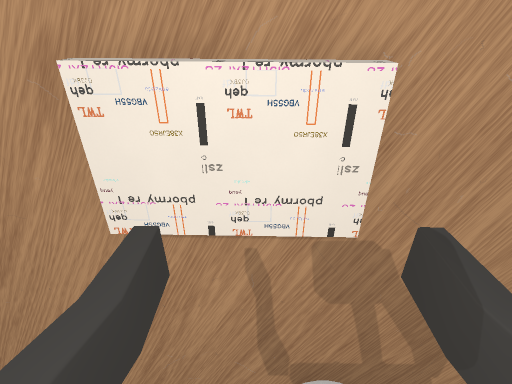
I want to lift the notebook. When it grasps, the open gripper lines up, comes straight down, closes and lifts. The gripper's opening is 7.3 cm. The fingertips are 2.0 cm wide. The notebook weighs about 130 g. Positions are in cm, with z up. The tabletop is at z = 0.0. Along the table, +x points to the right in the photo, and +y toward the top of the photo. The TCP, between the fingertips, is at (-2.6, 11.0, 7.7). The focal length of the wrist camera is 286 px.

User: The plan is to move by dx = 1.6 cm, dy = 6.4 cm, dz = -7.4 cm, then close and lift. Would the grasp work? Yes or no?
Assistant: No

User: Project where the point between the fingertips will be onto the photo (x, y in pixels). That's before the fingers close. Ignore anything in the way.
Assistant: (319, 13)

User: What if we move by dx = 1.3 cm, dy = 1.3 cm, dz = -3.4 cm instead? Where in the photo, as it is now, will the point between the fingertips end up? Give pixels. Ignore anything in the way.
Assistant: (314, 165)

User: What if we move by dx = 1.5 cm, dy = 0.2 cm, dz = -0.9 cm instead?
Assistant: (329, 230)

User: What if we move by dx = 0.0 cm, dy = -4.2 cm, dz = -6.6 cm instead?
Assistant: (273, 230)

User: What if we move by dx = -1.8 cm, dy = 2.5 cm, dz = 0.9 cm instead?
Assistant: (216, 196)
